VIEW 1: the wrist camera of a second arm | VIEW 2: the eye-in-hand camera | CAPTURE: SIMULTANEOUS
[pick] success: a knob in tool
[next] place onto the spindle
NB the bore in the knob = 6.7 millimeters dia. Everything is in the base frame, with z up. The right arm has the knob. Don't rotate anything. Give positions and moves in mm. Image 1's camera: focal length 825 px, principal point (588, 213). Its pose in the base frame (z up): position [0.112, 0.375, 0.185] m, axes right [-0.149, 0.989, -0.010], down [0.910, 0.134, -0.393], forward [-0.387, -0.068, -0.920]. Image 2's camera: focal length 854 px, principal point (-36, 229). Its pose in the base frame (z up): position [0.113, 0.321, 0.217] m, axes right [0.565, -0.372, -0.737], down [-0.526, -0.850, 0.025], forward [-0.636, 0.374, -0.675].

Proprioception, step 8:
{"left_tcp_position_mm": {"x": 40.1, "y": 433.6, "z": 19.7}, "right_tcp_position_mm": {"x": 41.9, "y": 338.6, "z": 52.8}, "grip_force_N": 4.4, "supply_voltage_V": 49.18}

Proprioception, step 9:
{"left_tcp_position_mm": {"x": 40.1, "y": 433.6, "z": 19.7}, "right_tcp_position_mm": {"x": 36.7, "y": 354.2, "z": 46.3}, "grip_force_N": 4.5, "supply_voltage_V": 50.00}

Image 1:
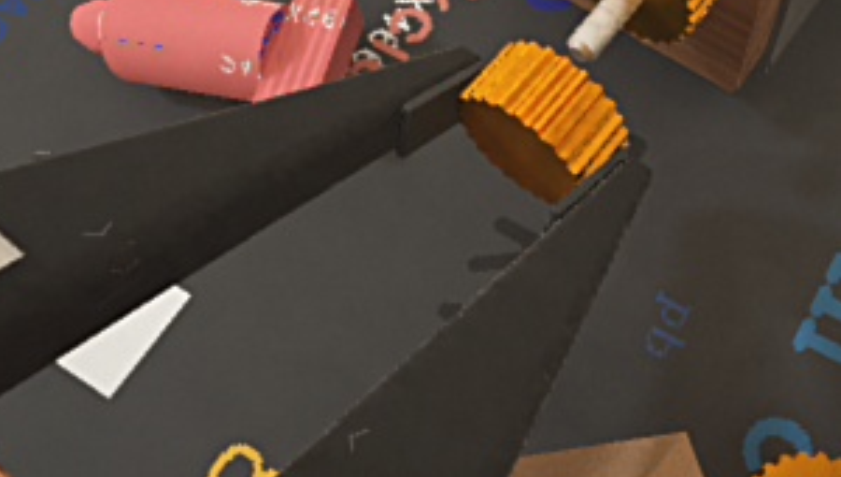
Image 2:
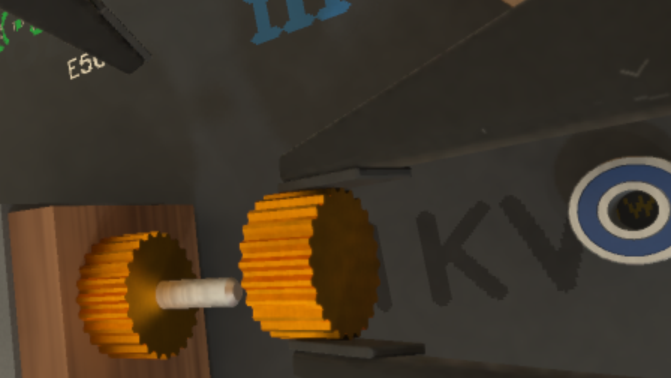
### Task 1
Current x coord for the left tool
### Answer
40.1 mm
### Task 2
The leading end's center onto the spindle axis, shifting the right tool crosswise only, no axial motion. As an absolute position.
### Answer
{"x": 34.5, "y": 349.7, "z": 44.0}
